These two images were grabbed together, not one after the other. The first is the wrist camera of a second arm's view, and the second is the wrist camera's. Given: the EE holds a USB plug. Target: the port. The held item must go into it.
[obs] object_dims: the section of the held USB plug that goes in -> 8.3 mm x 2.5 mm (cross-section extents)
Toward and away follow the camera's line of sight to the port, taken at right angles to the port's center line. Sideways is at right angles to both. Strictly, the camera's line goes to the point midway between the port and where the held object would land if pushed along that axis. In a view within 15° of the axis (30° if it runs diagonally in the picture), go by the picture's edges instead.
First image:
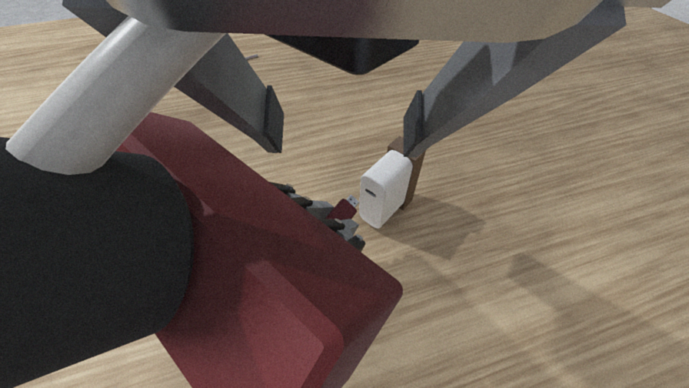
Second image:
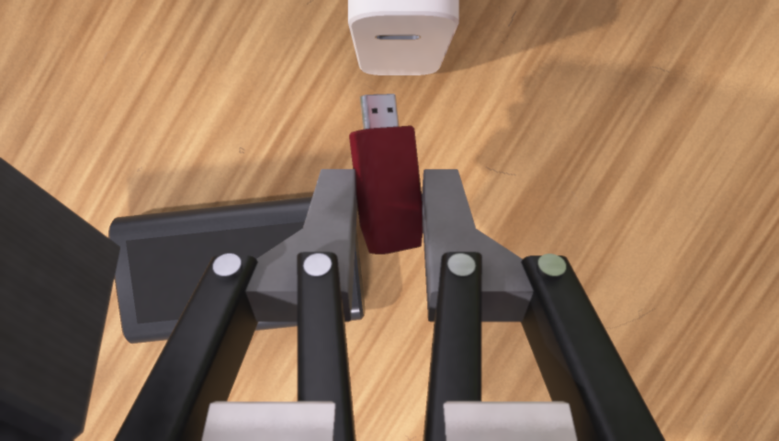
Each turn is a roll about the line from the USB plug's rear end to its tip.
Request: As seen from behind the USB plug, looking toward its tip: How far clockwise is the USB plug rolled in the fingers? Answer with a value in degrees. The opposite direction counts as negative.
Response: 30
